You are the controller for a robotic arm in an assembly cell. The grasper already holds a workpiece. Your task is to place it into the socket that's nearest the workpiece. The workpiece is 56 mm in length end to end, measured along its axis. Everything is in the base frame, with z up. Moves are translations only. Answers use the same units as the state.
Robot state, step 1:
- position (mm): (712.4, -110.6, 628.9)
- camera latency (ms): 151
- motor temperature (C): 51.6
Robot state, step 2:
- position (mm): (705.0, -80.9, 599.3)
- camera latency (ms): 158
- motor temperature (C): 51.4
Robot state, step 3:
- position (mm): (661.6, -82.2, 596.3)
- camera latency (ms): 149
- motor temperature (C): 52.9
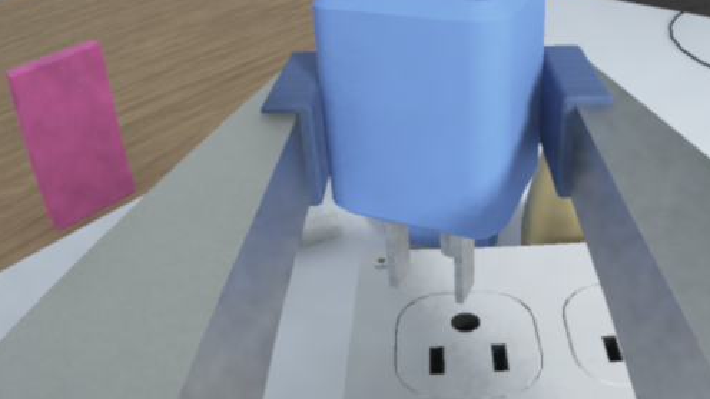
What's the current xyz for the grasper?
(661.6, -82.2, 596.3)
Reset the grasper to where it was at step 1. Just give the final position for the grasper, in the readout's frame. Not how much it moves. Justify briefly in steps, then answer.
Now at (661.6, -82.2, 596.3)
Move by (50.8, -28.4, 32.6)
x: 661.6 + 50.8 = 712.4
y: -82.2 - 28.4 = -110.6
z: 596.3 + 32.6 = 628.9
=> (712.4, -110.6, 628.9)
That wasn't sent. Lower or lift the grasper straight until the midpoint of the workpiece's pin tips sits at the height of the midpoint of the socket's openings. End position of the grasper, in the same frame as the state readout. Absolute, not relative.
(661.6, -82.2, 576.2)
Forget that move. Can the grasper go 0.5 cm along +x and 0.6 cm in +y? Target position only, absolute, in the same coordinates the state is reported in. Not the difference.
(666.6, -76.2, 596.3)
